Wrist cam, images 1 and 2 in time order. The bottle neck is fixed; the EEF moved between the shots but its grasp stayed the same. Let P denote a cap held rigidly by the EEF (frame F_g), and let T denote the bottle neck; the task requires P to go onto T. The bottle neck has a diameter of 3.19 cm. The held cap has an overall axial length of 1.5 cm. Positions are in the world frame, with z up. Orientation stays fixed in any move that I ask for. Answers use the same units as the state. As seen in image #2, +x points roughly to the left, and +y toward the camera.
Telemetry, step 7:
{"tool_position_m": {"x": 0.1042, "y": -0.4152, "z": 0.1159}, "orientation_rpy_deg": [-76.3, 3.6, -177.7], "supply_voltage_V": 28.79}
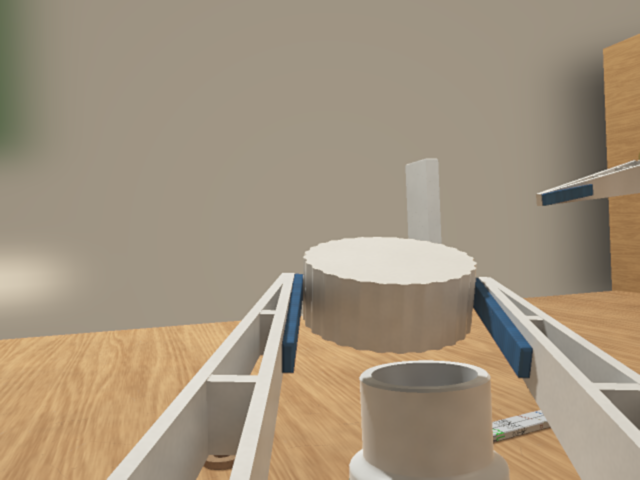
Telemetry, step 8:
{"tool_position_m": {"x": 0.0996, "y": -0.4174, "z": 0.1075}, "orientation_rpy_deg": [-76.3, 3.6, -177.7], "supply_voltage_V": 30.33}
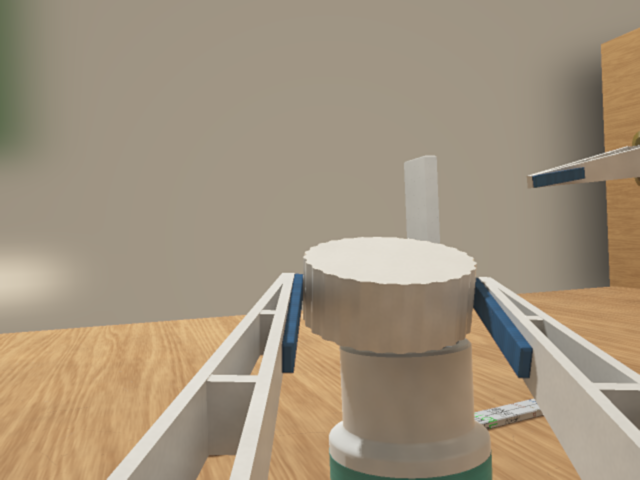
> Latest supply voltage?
30.33 V
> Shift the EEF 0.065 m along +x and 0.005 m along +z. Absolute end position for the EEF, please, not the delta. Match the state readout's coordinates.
{"x": 0.1646, "y": -0.4174, "z": 0.1125}
